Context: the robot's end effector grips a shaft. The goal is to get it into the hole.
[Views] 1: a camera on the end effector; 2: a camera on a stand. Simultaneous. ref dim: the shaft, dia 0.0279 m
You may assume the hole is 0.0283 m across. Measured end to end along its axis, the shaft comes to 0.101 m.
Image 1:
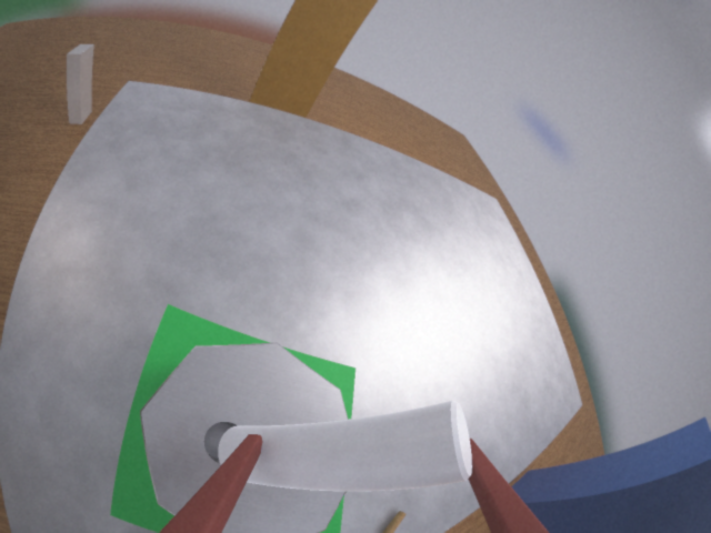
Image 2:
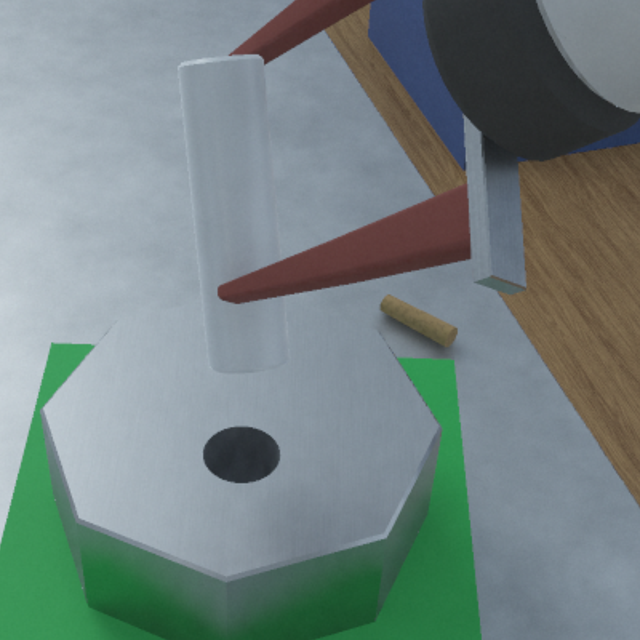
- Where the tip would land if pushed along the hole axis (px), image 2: [248, 450]
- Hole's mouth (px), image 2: [241, 454]
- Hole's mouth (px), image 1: [226, 443]
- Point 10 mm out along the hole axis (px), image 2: [241, 435]
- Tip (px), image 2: [249, 365]
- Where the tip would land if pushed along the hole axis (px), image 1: [229, 448]
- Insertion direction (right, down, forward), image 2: [0.00, 0.71, 0.70]

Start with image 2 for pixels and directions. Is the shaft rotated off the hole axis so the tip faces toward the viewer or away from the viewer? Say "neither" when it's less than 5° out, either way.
Toward

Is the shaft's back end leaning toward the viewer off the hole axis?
No
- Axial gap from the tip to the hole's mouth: 42.2 mm
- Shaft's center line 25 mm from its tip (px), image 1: [277, 456]
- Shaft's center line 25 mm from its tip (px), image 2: [242, 293]

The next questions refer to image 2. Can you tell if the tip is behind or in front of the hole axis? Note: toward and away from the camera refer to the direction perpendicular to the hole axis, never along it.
Behind
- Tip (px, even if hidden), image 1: [239, 453]

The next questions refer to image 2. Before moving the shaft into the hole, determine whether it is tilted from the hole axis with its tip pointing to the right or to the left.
Right

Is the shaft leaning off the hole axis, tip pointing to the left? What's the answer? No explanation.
No

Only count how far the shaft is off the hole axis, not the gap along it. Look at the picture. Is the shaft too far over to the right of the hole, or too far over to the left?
right

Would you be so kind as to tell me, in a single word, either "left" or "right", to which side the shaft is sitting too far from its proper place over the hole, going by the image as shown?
right

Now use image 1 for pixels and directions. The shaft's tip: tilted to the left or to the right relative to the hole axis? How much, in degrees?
Left, 32°

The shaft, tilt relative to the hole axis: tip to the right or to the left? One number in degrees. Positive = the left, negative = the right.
+32
